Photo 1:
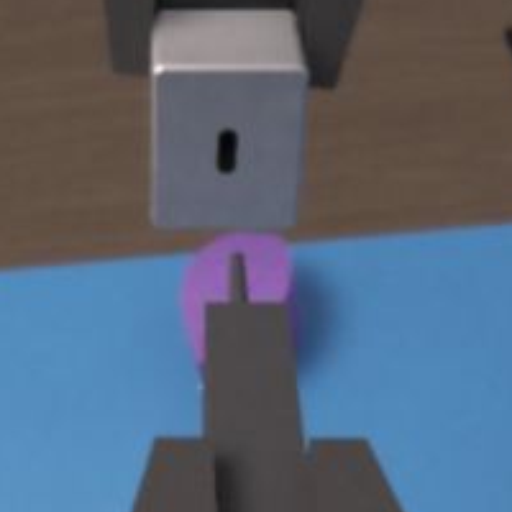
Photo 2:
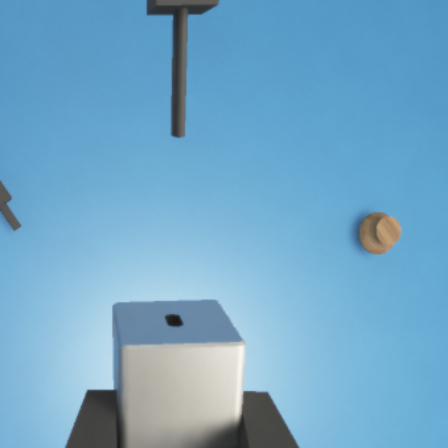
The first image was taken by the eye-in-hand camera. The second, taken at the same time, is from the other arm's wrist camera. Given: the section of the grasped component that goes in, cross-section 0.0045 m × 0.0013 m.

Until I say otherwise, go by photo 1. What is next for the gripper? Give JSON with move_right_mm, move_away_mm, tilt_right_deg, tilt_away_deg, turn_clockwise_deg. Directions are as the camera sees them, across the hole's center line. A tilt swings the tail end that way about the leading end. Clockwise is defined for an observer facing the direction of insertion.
{"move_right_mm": 0.0, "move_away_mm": 0.0, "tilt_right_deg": 0, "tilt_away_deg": 0, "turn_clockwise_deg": 0}

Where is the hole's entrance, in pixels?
(227, 151)

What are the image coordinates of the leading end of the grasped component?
(236, 271)

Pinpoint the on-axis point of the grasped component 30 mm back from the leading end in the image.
(253, 488)

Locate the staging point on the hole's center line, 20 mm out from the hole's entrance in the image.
(234, 251)

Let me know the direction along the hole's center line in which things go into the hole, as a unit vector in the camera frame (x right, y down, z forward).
[0.02, -0.63, 0.77]

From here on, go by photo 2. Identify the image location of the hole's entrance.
(173, 320)

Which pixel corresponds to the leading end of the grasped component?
(177, 136)

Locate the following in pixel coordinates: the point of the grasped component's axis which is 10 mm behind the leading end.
(179, 44)

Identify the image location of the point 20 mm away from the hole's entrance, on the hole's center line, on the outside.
(177, 165)

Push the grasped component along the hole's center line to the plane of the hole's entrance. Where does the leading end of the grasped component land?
(173, 320)

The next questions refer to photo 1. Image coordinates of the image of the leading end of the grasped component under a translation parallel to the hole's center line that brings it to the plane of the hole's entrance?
(227, 151)

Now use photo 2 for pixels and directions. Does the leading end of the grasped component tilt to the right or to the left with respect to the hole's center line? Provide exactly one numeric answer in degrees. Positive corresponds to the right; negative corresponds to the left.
0
